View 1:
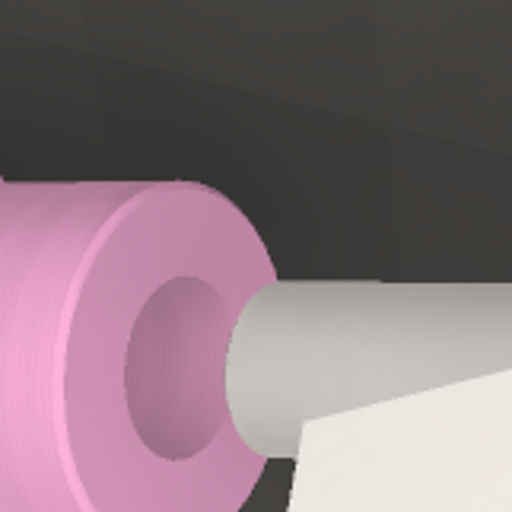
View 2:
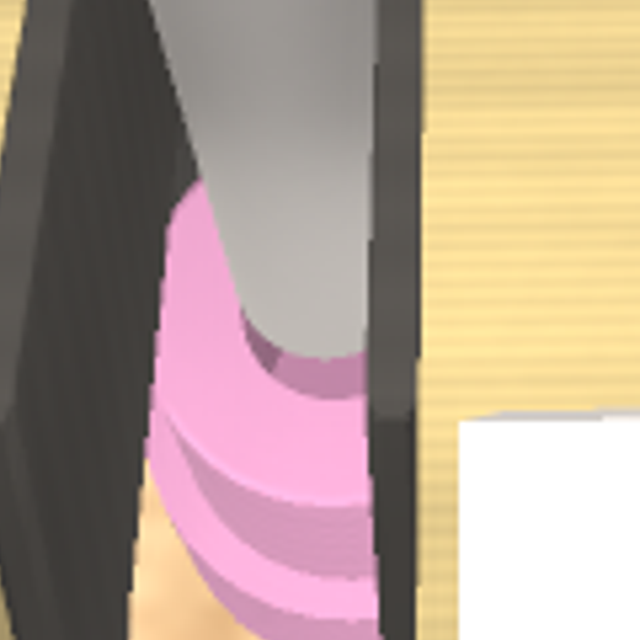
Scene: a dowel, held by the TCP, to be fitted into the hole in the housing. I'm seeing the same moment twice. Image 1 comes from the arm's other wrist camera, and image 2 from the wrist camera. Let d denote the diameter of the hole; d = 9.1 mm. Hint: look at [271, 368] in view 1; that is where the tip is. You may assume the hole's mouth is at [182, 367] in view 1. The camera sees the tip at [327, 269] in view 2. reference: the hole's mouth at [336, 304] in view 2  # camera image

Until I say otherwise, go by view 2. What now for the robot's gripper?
It's lined up and straight, so guide it straight in.
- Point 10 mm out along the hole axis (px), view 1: [344, 372]
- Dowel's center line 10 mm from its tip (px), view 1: [440, 373]
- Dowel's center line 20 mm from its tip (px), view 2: [299, 117]
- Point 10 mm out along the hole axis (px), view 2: [324, 239]
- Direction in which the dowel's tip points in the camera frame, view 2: [0.00, 0.46, 0.89]
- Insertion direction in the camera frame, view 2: [0.00, 0.46, 0.89]
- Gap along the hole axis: 6 mm
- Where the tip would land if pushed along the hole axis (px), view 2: [334, 304]
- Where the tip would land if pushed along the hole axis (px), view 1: [181, 365]
